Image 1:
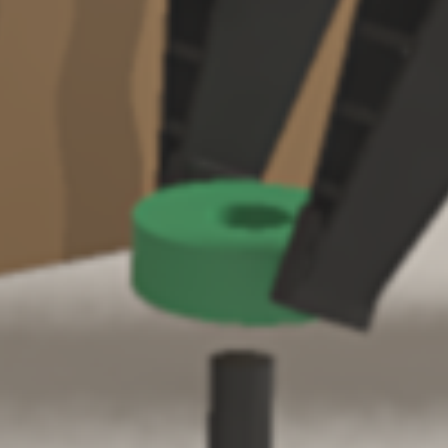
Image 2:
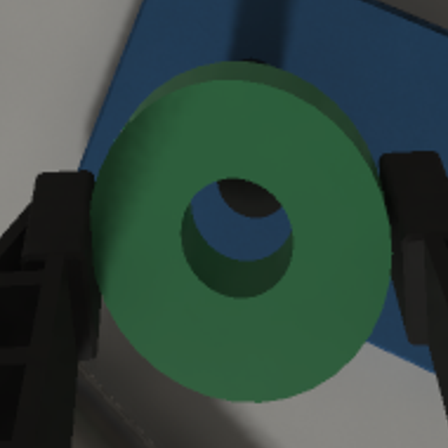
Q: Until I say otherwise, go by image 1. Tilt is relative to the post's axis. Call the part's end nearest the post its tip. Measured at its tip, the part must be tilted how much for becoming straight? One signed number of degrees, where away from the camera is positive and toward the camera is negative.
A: -3°
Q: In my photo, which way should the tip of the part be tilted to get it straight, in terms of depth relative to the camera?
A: Toward the camera
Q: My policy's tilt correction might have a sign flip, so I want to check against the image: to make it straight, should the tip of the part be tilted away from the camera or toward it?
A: The tip should be tilted toward the camera.
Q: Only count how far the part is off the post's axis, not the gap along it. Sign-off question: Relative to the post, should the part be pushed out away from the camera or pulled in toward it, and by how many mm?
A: Out away from the camera, 1.3 mm
